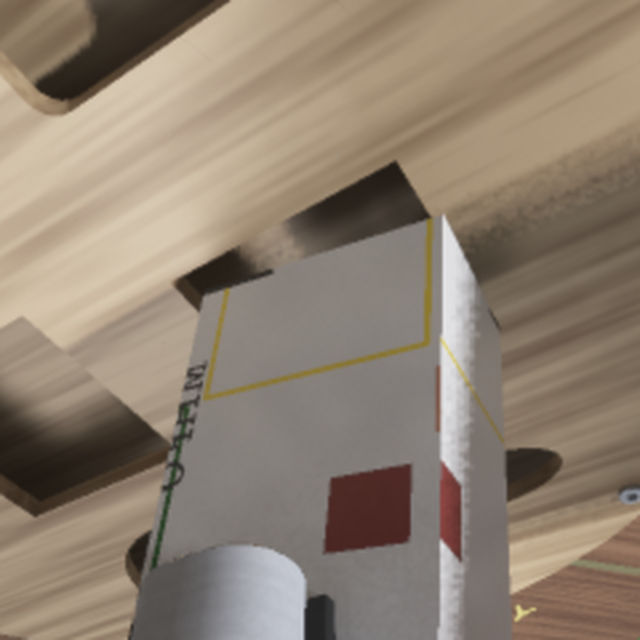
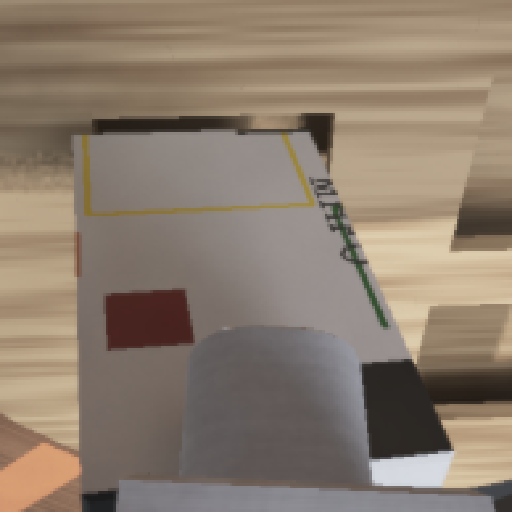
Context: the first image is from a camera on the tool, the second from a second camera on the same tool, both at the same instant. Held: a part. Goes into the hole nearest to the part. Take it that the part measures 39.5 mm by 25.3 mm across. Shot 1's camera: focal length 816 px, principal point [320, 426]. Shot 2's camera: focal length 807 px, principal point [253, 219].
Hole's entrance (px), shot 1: [323, 286]
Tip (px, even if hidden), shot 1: [353, 305]
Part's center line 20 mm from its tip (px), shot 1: [344, 409]
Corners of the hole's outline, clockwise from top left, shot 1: [169, 282], [396, 159], [476, 291], [267, 384]
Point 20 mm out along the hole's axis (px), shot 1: [320, 372]
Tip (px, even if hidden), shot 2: [190, 190]
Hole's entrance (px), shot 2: [216, 177]
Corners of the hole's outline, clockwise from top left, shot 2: [91, 118], [335, 113], [324, 228], [110, 233]
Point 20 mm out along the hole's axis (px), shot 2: [217, 255]
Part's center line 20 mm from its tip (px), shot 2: [206, 263]
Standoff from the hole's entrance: 6 mm
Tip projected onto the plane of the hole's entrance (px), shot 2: [190, 170]
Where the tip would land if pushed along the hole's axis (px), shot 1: [353, 282]

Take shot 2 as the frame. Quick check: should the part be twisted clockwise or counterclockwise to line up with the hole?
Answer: counterclockwise

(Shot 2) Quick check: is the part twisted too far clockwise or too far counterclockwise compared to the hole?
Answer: clockwise

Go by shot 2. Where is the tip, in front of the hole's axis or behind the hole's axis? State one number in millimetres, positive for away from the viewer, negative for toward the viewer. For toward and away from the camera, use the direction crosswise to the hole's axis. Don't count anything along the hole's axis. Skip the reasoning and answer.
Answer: -2

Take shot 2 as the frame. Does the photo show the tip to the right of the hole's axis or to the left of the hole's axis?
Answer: Left

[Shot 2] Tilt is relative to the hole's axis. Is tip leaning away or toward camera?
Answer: away

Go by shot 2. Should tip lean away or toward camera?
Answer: toward

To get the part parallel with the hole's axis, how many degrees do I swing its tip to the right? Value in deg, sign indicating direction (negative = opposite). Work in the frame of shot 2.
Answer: 8

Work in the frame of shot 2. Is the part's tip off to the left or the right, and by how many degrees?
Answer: The left, 8°

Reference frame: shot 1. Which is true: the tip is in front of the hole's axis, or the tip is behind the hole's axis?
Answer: In front

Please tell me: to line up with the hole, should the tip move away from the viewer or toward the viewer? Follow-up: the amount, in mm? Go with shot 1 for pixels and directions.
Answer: 1 mm away
